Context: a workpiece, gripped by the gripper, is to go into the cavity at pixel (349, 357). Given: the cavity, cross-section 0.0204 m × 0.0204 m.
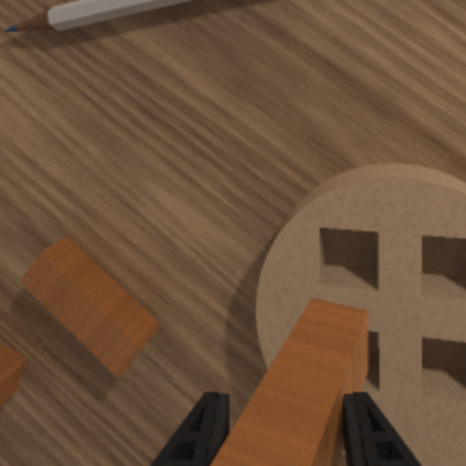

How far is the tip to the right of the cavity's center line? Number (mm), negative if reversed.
-3.4
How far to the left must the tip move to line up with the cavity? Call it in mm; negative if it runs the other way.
-3.4
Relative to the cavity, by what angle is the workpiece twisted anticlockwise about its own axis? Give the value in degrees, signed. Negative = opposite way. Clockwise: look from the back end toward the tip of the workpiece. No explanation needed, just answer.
0
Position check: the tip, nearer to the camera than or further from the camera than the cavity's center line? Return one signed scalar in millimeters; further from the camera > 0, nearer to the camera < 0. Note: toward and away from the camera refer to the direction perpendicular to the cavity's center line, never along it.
-30.1
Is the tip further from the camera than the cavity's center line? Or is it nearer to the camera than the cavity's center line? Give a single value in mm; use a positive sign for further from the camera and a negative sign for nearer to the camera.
-30.1
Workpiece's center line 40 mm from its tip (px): (285, 455)
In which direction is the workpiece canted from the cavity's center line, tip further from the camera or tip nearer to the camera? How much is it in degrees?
Nearer, 2°
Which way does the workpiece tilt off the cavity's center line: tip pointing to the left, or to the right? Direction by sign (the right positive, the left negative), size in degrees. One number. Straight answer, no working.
+11
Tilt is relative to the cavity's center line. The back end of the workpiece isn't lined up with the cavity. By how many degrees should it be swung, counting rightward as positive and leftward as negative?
+11°
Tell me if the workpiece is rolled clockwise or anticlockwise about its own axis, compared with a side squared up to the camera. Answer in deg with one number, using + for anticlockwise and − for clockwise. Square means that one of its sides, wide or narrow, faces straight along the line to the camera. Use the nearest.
+22
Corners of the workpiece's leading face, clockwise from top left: (315, 299), (365, 311), (365, 362), (315, 349)
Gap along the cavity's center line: 32.8 mm
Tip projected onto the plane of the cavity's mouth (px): (347, 270)
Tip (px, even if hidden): (340, 330)
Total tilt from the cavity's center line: 11°
